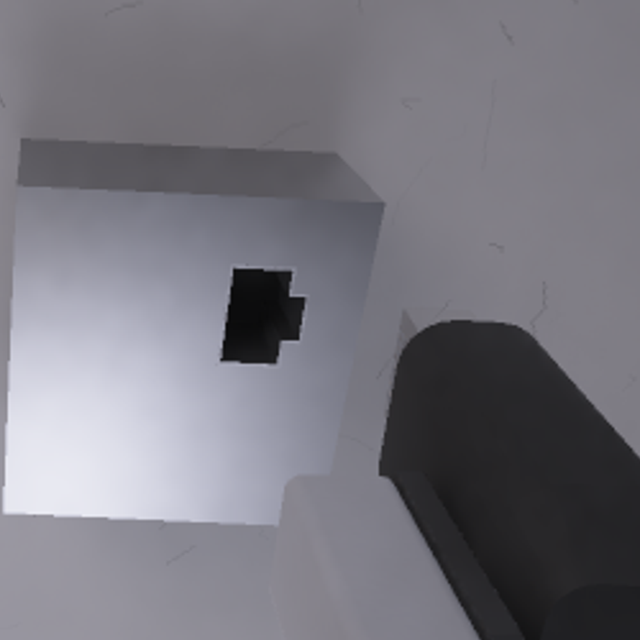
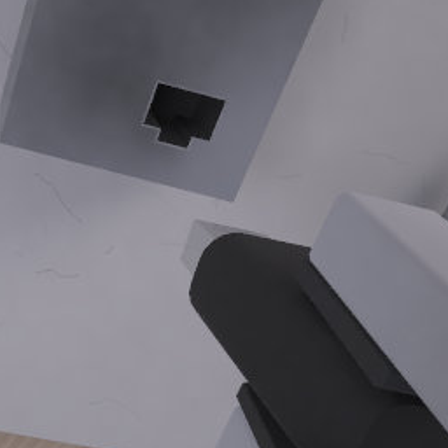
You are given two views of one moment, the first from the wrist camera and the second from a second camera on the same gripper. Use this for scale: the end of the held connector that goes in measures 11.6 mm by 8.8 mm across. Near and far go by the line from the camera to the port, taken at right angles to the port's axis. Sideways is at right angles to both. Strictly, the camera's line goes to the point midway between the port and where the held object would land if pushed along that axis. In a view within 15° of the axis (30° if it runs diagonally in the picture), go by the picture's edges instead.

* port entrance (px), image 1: (255, 317)
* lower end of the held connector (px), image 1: (425, 363)
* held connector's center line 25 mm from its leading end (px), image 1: (482, 461)
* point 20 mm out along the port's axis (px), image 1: (284, 379)
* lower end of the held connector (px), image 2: (222, 246)
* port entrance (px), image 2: (184, 112)
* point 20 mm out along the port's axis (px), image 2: (210, 146)
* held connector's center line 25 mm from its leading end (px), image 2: (286, 311)
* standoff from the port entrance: 27 mm
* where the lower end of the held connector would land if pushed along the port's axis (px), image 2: (186, 186)
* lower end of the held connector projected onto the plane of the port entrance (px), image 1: (363, 280)
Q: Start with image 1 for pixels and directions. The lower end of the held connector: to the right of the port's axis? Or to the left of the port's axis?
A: right
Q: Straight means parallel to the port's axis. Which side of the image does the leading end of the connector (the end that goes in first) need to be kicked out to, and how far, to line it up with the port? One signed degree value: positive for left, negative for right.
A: 3.1°
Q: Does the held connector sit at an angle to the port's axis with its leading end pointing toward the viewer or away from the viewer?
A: away
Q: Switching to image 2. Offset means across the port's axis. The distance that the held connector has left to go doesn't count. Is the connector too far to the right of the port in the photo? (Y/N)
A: Y
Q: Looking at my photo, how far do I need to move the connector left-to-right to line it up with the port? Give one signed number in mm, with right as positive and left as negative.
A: -2 mm
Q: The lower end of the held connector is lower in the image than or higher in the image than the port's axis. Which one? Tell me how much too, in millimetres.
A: 13 mm lower
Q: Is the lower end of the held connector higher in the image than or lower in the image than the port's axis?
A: lower
